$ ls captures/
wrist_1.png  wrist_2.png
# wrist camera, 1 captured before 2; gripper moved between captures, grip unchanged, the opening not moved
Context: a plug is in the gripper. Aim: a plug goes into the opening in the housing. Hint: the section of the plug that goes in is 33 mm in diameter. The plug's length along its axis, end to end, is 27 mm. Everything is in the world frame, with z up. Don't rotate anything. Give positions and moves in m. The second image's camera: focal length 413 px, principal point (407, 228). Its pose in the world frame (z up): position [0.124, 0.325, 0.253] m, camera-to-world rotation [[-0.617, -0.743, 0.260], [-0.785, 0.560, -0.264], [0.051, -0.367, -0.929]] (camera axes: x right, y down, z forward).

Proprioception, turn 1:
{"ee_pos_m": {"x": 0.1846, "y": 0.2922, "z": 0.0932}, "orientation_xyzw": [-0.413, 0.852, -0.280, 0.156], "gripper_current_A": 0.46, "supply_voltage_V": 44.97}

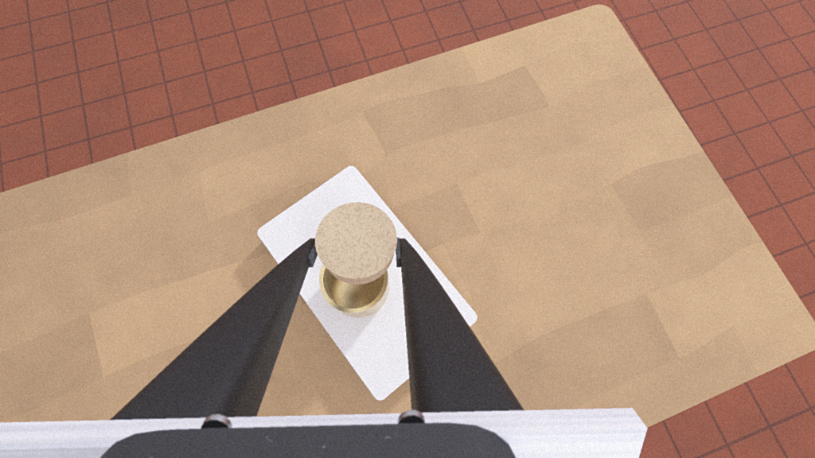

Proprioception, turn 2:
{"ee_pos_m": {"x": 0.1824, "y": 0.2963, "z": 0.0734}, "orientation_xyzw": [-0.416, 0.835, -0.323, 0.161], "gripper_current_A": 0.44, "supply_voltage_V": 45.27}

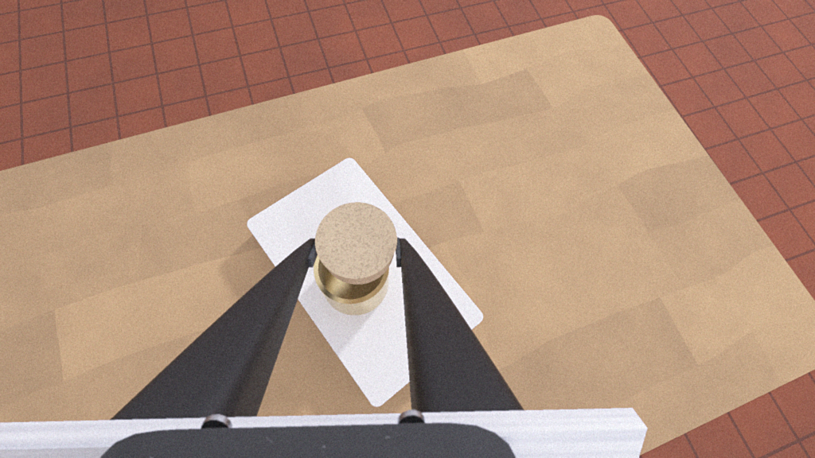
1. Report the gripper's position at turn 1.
{"x": 0.1846, "y": 0.2922, "z": 0.0932}
